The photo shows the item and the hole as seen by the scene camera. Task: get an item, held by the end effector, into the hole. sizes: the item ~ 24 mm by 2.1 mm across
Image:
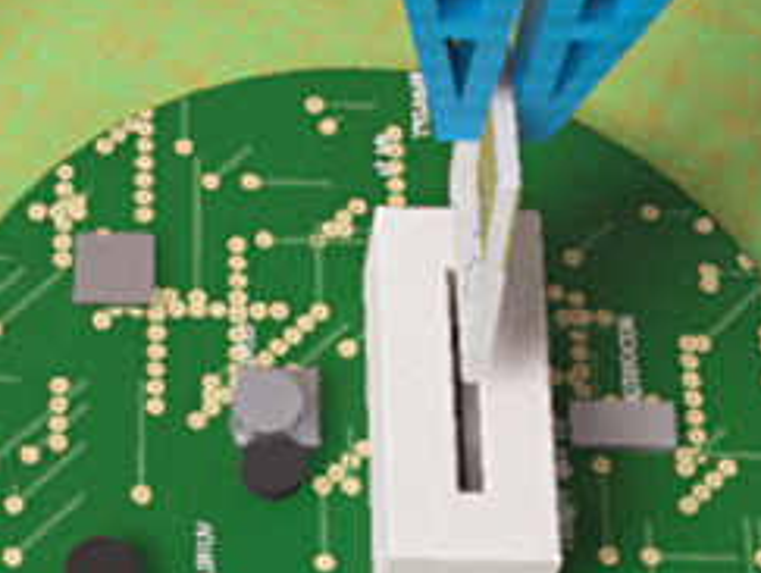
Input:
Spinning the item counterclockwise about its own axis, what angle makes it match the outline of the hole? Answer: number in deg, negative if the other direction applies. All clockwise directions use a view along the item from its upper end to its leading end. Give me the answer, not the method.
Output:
0

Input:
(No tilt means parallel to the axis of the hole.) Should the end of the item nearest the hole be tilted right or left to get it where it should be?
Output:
left

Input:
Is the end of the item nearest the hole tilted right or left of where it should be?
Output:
right

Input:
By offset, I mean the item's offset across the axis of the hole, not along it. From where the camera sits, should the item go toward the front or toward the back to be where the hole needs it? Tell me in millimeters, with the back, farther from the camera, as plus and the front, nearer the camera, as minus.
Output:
-9 mm

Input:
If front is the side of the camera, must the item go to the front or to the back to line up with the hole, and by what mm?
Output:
To the front, 9 mm.

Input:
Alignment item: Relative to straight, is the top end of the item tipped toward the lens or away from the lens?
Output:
The top end is tipped 5° away from the lens.

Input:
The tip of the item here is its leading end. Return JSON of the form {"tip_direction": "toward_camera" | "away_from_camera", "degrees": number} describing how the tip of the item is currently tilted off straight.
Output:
{"tip_direction": "toward_camera", "degrees": 5}

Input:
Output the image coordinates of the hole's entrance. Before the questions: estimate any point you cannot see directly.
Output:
(466, 376)

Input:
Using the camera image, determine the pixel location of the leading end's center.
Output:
(467, 279)

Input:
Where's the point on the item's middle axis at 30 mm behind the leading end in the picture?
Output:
(498, 88)

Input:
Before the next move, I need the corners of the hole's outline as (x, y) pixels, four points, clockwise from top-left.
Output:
(448, 265), (474, 266), (486, 491), (458, 490)

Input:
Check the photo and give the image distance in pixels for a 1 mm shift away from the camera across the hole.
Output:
9.1

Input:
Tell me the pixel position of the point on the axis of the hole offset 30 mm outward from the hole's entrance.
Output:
(510, 223)

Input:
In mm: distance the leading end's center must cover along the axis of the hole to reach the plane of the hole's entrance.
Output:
3 mm

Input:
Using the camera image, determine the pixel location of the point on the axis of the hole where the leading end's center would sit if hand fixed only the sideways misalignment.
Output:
(471, 360)

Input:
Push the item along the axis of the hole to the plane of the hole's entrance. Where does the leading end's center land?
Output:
(462, 296)

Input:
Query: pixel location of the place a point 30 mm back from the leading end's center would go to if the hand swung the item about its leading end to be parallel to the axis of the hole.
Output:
(510, 116)
